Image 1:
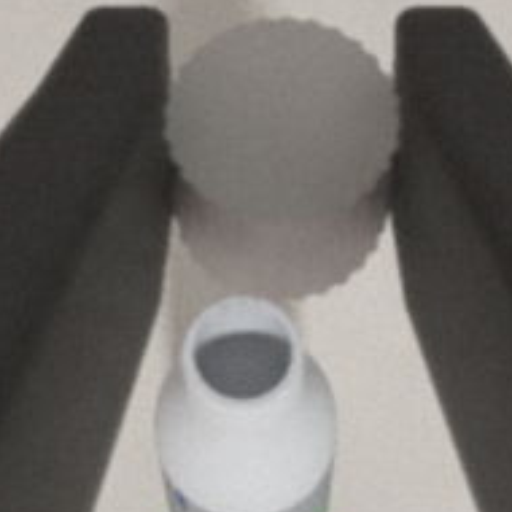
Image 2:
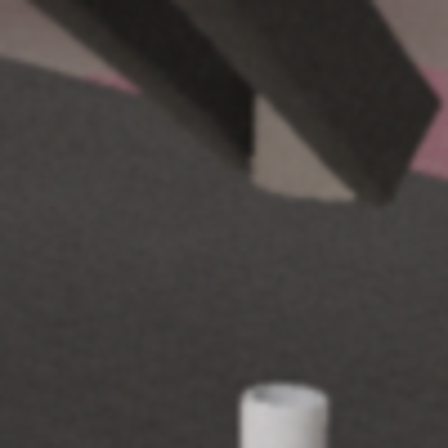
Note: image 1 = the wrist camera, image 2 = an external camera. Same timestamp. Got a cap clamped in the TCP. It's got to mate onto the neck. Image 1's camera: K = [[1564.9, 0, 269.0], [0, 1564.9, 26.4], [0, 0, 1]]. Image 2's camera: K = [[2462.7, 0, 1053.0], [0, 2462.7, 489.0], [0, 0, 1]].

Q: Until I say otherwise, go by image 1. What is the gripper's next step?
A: Move the cap 4.1 mm left and 0.5 mm closer to the camera. Then slide it straight on.
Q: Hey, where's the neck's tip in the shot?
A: (242, 351)
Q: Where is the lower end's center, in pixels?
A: (281, 201)
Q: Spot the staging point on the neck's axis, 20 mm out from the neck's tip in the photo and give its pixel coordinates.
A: (240, 283)
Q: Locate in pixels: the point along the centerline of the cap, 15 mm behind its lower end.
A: (282, 125)
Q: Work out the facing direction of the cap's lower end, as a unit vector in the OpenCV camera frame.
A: [0.00, 0.53, 0.85]
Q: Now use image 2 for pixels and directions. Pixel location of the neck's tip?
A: (285, 396)
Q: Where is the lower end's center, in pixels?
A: (315, 185)
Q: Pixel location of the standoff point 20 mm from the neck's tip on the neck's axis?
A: (289, 285)
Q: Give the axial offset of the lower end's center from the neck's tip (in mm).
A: 38.1 mm
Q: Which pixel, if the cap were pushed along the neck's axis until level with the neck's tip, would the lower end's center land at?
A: (306, 401)
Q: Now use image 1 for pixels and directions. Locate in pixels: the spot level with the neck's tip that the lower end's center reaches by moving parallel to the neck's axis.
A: (278, 346)
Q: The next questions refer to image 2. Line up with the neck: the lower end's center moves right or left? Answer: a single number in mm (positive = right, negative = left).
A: -3.5
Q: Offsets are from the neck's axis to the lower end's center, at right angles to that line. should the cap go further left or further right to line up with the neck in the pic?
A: further left
